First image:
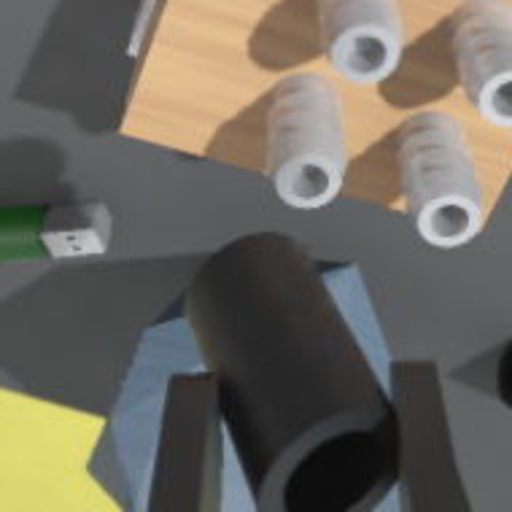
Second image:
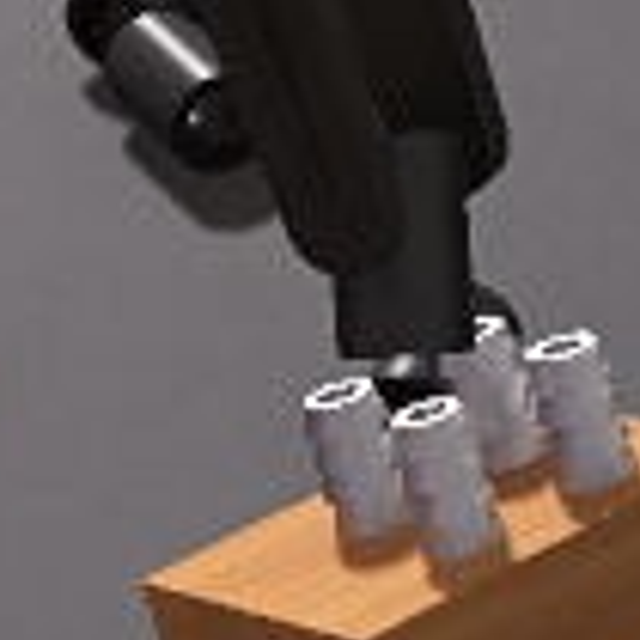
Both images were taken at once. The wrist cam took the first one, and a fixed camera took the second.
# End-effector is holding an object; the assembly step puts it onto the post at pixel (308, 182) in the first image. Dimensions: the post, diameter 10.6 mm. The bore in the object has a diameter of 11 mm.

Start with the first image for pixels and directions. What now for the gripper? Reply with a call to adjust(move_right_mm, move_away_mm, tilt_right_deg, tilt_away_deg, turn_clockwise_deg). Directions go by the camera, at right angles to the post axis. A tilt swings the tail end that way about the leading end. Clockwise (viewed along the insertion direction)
adjust(7.6, -6.4, -20, 0, 0)
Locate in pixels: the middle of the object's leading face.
(248, 286)
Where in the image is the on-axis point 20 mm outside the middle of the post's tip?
(316, 306)
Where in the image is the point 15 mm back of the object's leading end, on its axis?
(295, 388)
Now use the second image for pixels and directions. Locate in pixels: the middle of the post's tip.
(425, 412)
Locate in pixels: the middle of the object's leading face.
(407, 355)
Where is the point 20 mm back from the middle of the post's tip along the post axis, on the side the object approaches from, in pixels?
(377, 255)
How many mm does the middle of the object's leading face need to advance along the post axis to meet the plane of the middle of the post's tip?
10 mm
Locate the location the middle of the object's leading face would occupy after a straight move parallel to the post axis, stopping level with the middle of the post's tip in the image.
(432, 437)
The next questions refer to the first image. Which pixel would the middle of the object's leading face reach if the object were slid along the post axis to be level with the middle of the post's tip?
(250, 224)
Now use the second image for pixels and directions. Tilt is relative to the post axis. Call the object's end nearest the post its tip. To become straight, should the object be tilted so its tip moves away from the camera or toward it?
It should be tilted so its tip moves away from the camera.
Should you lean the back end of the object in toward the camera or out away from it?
toward
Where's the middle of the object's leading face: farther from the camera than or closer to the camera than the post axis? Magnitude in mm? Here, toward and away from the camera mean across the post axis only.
10 mm closer
